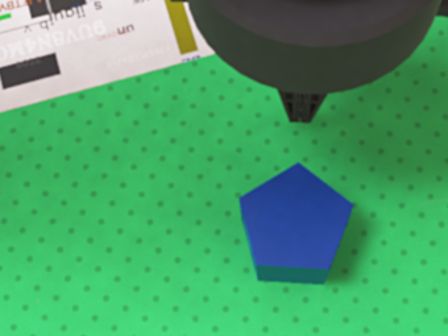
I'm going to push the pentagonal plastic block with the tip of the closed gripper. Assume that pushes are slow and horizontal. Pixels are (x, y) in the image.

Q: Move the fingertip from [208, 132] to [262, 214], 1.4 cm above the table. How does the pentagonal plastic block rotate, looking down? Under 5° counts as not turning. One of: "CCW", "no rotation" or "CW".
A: CCW
